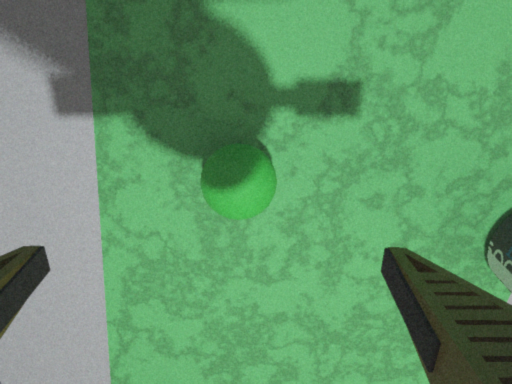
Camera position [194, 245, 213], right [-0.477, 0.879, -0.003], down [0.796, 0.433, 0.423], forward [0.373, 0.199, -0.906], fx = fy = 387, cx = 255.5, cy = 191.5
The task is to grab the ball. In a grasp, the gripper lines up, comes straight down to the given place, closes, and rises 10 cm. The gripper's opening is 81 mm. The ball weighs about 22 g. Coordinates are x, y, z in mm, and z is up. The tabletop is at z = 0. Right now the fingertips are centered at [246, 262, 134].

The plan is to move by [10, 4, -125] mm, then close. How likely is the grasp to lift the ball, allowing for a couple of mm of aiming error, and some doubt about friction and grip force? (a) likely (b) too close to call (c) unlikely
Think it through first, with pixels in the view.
Open fingertips: [162, 143] and [310, 143]
Their height above the table: 10 mm
Way in: clear.
The fingers overlap it by 25 mm from their tips.
They only catch its edge, so the first finger pushes it aside.
Answer: c

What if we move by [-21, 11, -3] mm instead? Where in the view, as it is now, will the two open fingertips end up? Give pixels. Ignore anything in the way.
[126, 202] and [471, 203]

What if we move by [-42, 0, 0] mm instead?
[105, 105] and [506, 107]
